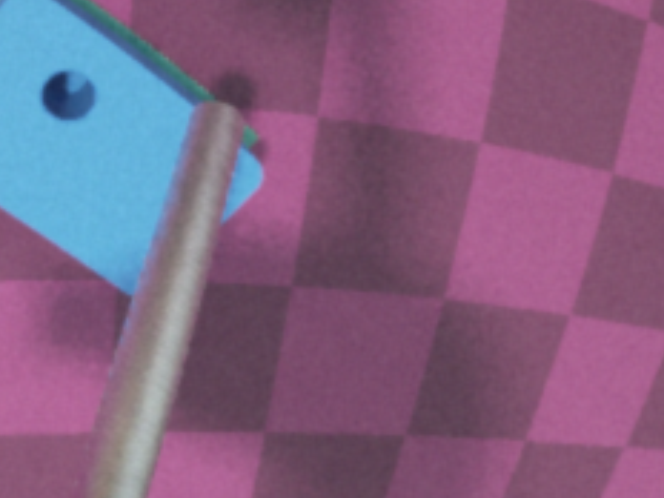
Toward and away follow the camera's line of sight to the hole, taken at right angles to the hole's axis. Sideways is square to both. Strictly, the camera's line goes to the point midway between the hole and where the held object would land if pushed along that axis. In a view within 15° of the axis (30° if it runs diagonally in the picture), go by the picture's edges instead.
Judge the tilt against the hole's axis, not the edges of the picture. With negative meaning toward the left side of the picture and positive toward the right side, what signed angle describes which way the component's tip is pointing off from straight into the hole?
+27.1°
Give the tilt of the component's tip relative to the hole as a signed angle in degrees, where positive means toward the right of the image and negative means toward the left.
+27.1°
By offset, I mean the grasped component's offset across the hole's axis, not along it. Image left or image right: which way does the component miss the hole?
Image right
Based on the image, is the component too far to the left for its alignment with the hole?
No
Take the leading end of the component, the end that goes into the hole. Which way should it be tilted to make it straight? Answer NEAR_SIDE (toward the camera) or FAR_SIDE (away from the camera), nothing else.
FAR_SIDE
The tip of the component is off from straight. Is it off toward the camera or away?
toward
